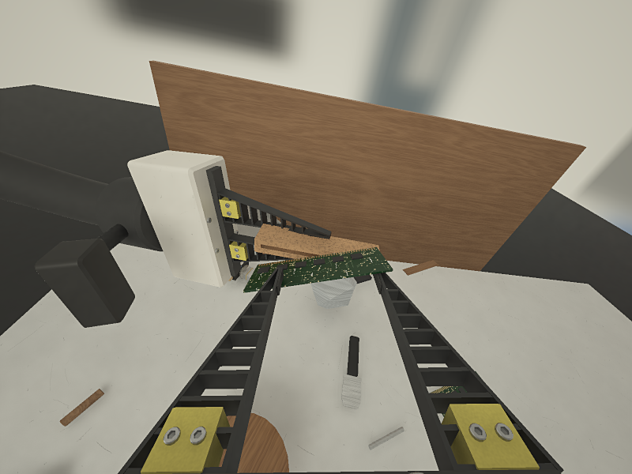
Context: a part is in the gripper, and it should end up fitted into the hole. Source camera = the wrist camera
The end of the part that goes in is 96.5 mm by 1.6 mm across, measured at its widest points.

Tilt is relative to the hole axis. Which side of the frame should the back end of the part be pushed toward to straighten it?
Left
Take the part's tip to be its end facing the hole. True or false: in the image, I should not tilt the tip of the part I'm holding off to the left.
True
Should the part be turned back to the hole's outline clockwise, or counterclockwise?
clockwise
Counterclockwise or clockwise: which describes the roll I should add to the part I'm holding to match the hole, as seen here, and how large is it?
Clockwise, 18°.
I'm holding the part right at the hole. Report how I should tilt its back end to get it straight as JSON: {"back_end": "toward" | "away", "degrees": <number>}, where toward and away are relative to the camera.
{"back_end": "away", "degrees": 17}
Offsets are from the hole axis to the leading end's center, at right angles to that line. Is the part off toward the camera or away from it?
toward
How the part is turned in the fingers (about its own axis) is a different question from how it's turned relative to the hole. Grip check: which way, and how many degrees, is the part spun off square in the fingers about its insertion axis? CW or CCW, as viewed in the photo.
CCW 8°
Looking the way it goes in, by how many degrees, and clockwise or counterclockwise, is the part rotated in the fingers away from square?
It's rotated 8° counterclockwise away from square.
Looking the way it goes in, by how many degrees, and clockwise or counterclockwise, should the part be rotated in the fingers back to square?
It should be rotated 8° clockwise back to square.
